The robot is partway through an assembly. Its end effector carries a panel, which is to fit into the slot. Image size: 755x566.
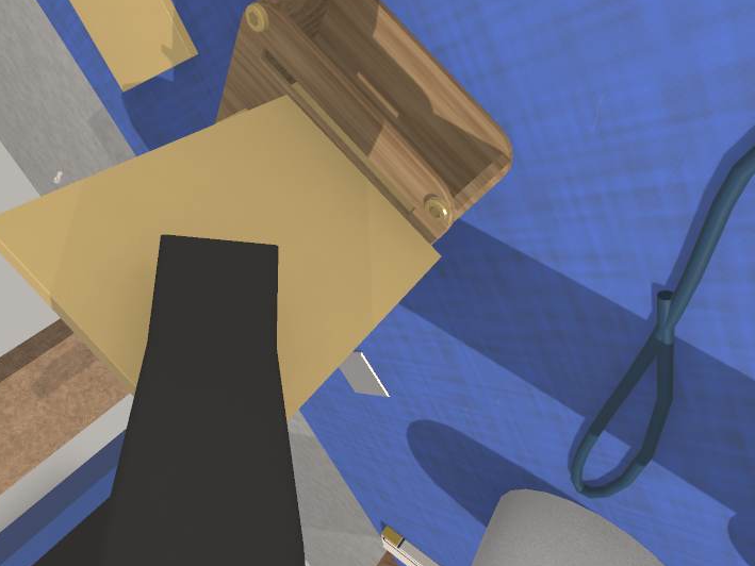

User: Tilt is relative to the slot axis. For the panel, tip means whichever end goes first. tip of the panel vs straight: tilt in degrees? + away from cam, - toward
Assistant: +10°
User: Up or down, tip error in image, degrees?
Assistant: Down 2°
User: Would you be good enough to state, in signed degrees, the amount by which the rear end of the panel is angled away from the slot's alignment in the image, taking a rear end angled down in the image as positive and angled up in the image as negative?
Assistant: -2°
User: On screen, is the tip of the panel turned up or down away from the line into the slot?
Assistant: down
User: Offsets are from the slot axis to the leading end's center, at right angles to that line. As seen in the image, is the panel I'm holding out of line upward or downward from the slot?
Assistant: downward
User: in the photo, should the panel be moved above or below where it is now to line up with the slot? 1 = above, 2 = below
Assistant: 1
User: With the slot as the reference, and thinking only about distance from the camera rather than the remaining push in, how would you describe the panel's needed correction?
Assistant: Further from the camera
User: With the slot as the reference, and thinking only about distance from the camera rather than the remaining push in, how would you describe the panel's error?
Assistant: Closer to the camera than the target
